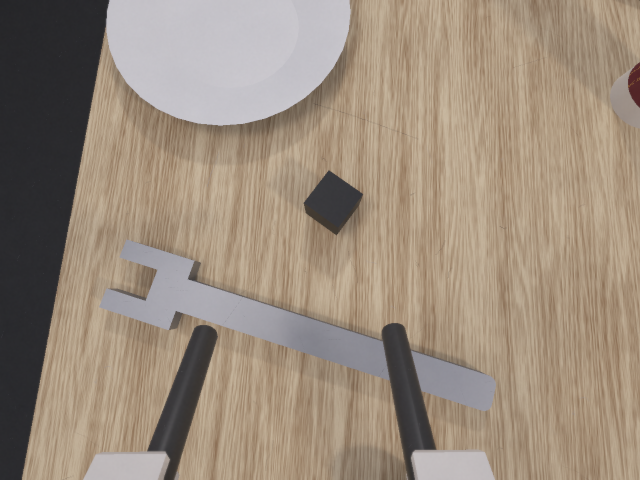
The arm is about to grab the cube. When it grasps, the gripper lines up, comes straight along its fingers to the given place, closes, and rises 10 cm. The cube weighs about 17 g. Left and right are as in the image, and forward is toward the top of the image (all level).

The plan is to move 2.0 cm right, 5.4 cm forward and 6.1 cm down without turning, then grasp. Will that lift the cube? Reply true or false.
false
